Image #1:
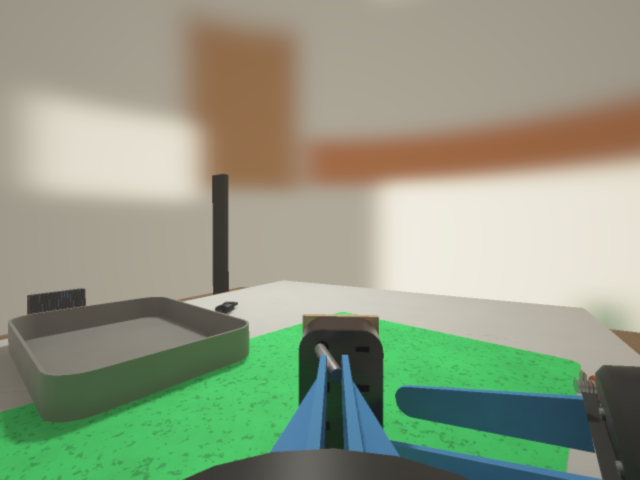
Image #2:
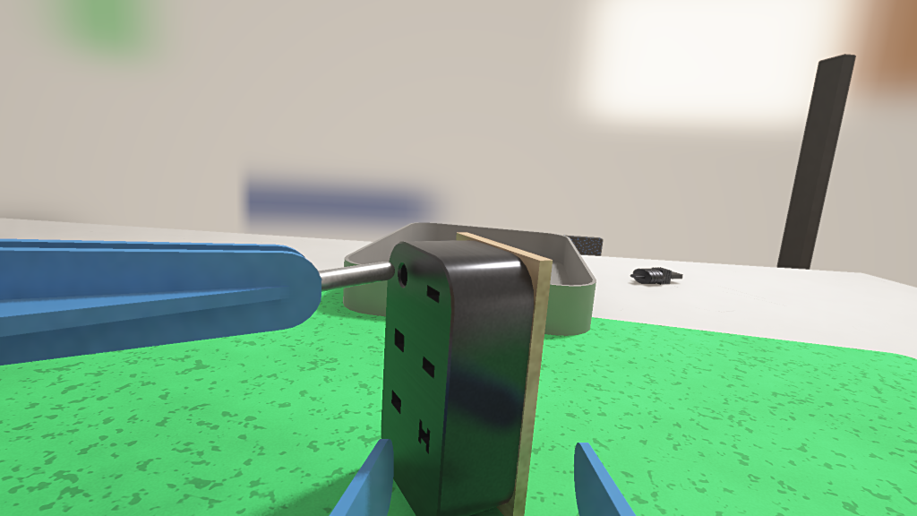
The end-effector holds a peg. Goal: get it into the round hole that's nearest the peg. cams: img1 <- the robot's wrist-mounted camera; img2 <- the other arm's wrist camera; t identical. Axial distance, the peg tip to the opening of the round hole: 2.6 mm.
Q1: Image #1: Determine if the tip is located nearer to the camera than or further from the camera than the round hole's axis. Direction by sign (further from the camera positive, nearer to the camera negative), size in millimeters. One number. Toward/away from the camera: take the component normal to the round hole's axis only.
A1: -1.1

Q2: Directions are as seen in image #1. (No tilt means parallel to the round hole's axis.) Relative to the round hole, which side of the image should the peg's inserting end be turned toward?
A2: Right

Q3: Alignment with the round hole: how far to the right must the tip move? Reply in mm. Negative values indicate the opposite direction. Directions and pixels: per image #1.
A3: 1.9

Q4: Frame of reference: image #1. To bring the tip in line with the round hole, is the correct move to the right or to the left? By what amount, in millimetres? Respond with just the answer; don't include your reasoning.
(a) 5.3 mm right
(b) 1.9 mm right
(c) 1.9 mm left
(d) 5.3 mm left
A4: b
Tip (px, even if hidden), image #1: (318, 347)
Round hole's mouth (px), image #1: (322, 348)
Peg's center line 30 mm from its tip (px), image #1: (335, 373)
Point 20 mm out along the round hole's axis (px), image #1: (320, 364)
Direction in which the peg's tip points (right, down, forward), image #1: [-0.25, -0.03, 0.97]
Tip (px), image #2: (392, 269)
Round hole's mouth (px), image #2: (402, 275)
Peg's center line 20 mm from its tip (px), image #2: (335, 278)
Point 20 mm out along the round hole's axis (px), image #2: (337, 278)
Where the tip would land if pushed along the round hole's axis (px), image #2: (400, 269)
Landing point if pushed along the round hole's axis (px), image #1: (319, 345)

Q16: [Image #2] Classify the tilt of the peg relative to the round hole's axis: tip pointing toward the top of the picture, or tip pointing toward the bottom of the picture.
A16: Up
